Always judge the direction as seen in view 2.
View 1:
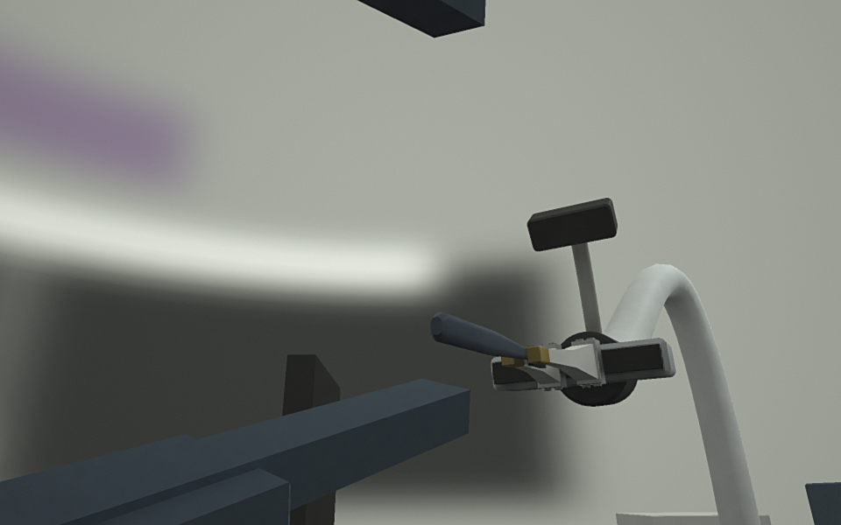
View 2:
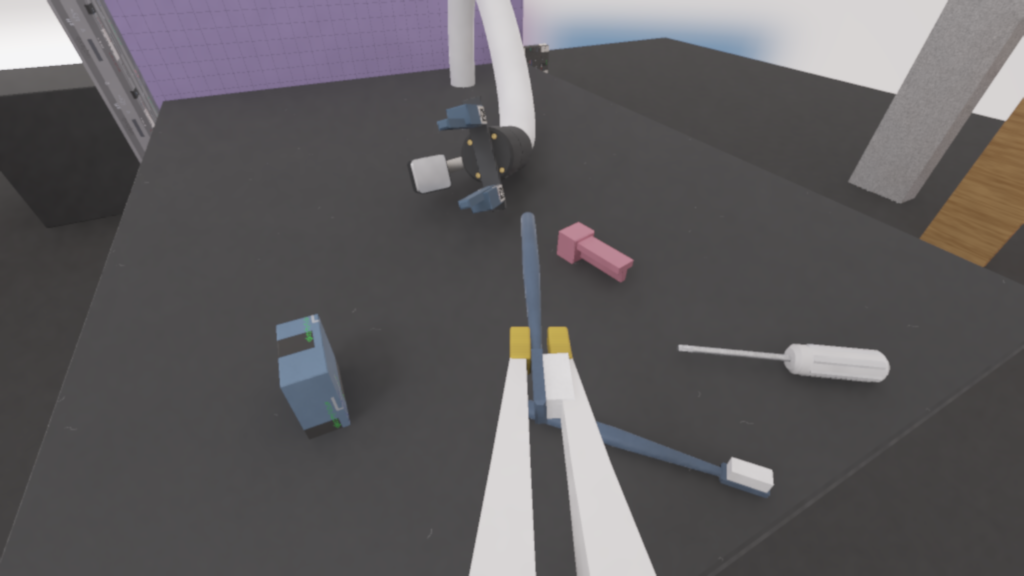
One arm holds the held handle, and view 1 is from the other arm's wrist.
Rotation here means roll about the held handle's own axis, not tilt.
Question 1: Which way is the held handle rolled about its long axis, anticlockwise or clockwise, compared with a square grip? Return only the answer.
Anticlockwise
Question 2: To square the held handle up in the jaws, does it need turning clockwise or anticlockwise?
Clockwise
